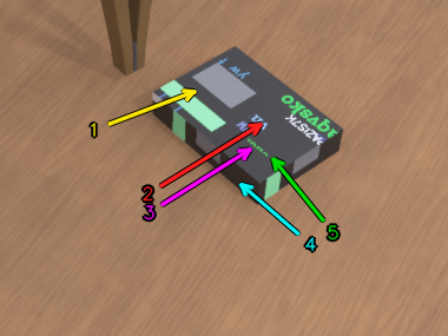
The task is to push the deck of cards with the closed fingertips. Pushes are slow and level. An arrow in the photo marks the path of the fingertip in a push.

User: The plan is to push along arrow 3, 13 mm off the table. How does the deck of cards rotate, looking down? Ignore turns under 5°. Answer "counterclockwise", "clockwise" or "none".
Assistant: counterclockwise
